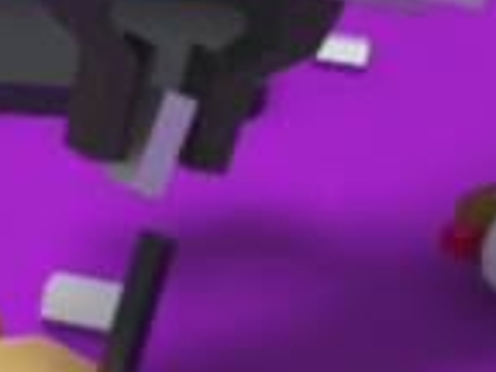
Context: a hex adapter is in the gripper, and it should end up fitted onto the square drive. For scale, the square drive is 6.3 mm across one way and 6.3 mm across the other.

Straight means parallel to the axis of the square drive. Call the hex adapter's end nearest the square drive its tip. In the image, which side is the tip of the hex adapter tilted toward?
Left
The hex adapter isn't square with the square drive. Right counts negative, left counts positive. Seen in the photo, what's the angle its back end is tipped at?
-4°
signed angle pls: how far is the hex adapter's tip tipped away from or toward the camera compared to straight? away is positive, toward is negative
-6°
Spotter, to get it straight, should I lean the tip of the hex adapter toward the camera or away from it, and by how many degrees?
Away from the camera, 6°
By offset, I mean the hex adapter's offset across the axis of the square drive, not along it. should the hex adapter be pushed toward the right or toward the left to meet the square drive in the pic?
toward the right
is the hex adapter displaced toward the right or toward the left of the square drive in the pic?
toward the left
